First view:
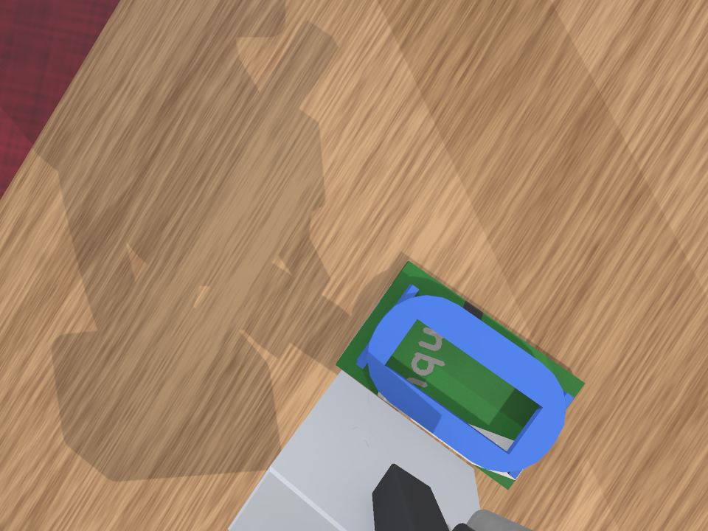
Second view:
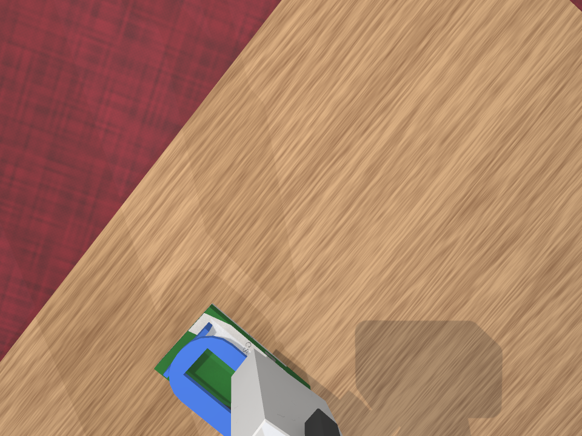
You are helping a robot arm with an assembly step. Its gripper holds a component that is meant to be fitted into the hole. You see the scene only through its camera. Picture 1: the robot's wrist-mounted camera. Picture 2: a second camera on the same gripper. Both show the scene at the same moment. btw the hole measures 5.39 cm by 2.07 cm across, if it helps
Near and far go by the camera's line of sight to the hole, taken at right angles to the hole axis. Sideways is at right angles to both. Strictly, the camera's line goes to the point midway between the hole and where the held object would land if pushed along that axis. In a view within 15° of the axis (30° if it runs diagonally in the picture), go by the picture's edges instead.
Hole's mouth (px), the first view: x=462, y=386
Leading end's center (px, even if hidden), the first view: x=390, y=436
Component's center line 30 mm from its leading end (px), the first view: x=374, y=505
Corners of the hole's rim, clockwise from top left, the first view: x=417, y=318, x=543, y=407, x=509, y=454, x=384, y=365
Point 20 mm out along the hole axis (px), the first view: x=479, y=408
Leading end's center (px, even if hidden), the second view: x=279, y=388
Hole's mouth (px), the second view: x=231, y=391
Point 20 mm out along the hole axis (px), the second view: x=223, y=419
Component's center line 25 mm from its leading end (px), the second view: x=289, y=423
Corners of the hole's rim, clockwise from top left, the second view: x=207, y=348, x=279, y=407, x=255, y=433, x=183, y=374
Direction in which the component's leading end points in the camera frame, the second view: [-0.21, -0.01, 0.98]
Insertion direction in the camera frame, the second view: [-0.03, -0.07, 1.00]
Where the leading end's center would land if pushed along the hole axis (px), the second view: x=280, y=374
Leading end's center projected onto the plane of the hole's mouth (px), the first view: x=389, y=420

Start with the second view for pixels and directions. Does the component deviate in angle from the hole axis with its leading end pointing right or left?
Left

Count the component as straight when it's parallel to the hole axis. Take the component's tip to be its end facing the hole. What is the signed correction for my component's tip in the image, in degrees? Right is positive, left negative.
10°

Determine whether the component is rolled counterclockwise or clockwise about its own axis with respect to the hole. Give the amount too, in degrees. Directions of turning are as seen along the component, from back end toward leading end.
Counterclockwise, 1°

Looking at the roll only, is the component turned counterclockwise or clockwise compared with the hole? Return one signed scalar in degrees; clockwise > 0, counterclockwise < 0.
-1

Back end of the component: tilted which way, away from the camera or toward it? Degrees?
Toward the camera, 5°

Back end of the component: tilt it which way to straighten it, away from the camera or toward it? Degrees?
Away from the camera, 5°

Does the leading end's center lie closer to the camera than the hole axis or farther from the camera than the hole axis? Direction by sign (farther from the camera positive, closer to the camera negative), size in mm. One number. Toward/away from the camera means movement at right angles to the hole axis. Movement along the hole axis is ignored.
-13.8

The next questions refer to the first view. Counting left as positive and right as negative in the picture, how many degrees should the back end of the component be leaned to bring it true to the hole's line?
-11°
